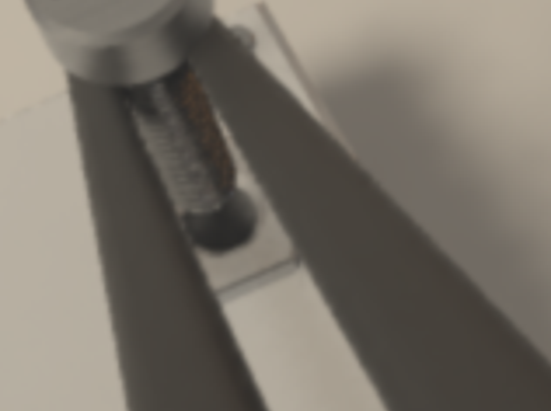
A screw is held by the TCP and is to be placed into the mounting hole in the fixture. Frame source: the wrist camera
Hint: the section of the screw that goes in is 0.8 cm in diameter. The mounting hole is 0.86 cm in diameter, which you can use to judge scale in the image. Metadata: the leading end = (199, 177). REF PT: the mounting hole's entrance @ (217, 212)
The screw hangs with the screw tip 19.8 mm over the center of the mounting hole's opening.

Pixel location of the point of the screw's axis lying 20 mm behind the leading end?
(155, 77)
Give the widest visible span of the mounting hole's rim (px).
77
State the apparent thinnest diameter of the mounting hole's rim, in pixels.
69
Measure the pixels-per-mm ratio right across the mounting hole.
9.0
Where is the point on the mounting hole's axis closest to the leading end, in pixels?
(173, 123)
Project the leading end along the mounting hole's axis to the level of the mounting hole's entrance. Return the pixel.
(242, 265)
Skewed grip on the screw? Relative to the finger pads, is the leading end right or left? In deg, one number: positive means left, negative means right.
+2
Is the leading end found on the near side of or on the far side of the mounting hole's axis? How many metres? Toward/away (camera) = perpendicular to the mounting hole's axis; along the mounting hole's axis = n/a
0.0069 m to the near side
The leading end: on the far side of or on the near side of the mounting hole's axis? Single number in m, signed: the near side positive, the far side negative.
+0.0069
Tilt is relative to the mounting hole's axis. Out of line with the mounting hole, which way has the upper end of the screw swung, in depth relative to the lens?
Toward the lens
